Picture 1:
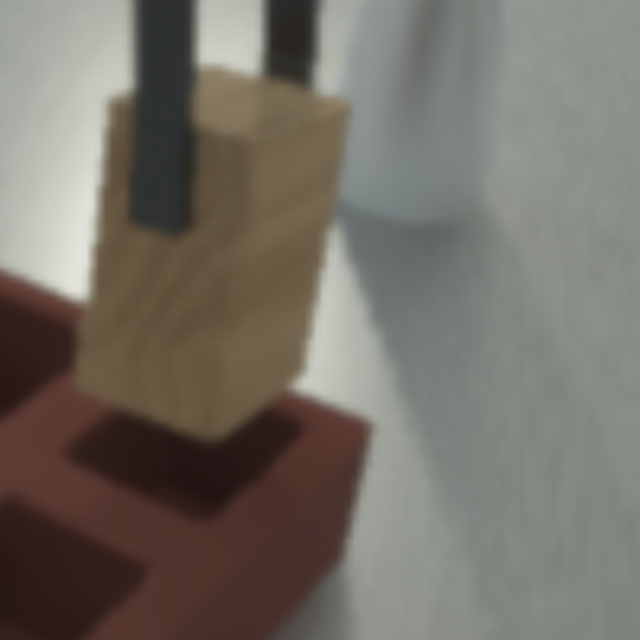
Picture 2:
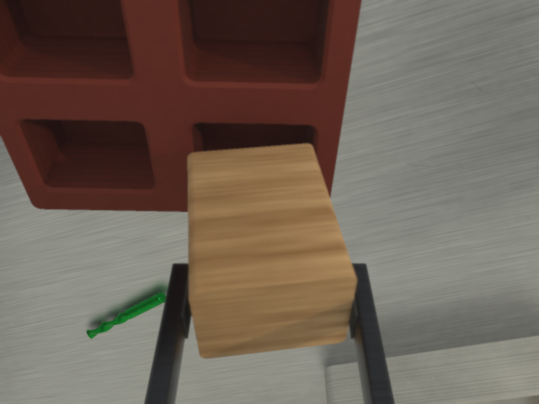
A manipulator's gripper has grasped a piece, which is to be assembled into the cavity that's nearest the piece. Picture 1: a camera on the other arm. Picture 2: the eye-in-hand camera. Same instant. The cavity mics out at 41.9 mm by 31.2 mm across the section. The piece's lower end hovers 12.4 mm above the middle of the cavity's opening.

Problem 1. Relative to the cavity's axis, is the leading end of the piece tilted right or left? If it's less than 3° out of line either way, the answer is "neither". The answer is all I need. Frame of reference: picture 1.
neither
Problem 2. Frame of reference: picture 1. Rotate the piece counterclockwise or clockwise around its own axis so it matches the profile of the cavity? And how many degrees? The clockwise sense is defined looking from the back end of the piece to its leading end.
clockwise, 1°
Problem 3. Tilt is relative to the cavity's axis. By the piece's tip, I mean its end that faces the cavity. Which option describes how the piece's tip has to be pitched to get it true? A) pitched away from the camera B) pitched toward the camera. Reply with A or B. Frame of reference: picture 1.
A
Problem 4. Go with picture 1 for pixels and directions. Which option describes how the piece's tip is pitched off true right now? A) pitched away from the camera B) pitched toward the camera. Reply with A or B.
B
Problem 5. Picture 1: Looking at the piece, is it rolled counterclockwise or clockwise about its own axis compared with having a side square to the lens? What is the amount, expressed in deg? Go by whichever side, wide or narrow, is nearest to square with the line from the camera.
clockwise, 24°
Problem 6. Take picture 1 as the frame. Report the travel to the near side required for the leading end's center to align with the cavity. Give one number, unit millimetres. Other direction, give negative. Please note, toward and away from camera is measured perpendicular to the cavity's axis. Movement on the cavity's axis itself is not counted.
0.5
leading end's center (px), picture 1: (193, 380)
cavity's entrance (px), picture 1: (190, 437)
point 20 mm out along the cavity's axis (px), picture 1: (203, 347)
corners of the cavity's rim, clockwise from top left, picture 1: (61, 454), (176, 363), (313, 421), (206, 521)
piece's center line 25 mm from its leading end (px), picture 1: (212, 255)
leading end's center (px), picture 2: (252, 183)
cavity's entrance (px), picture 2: (253, 162)
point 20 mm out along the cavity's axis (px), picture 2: (251, 201)
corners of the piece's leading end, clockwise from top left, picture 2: (186, 152), (313, 142), (308, 209), (196, 220)
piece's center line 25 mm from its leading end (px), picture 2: (260, 237)
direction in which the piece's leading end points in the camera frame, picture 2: [-0.13, -0.67, 0.73]
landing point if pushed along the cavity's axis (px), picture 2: (253, 159)
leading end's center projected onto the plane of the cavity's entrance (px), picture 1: (185, 435)
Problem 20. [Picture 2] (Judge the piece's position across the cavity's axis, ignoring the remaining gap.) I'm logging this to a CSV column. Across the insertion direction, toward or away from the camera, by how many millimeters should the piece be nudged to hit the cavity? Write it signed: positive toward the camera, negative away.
-1.2
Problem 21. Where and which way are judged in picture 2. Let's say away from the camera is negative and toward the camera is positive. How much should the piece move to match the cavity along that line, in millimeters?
-1.2 mm
